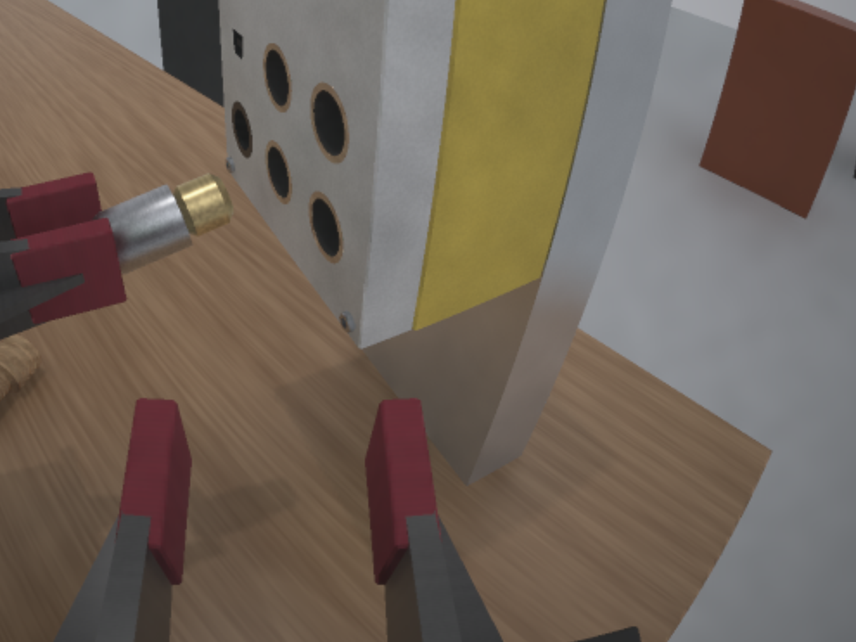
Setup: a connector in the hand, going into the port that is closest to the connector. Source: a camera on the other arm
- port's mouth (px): (278, 172)
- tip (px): (226, 195)
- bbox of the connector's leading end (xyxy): [218, 177, 233, 212]
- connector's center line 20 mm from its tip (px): (159, 223)
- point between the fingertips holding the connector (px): (108, 234)
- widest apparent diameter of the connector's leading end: 38 px
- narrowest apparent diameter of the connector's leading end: 5 px
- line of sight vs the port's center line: 70.2°
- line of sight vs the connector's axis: 81.7°
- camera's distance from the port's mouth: 17.9 cm
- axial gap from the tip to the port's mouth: 17.0 mm
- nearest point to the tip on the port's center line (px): (222, 185)
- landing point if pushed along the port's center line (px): (282, 181)
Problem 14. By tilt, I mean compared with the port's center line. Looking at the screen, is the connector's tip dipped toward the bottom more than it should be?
No
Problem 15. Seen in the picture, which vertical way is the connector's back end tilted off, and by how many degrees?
Down, 9.3°
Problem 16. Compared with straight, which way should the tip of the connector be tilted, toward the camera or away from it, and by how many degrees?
Away from the camera, 6.2°
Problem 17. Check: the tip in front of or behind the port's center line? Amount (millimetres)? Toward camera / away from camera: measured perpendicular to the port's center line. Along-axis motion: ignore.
1.7 mm in front
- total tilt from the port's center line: 11.2°
